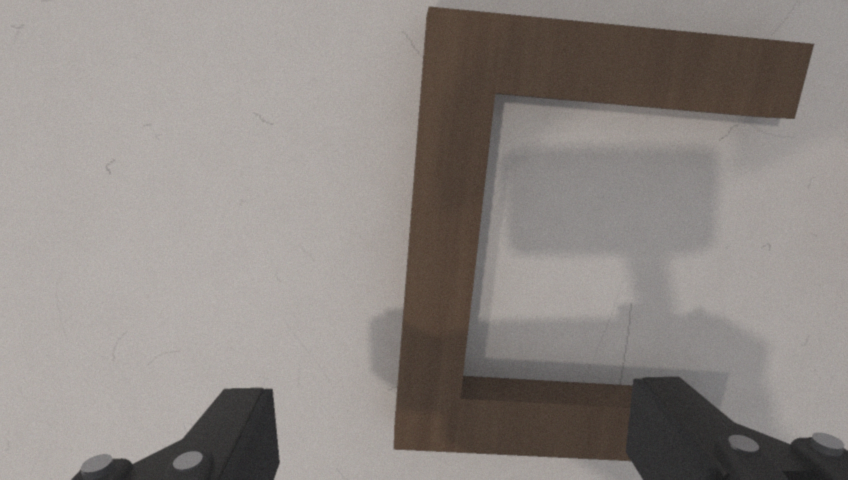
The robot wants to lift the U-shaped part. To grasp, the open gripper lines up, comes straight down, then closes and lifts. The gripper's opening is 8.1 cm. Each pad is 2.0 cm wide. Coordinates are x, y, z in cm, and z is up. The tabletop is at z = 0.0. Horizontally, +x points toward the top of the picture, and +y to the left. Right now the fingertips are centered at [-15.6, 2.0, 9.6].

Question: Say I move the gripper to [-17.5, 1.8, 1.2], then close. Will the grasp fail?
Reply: No.
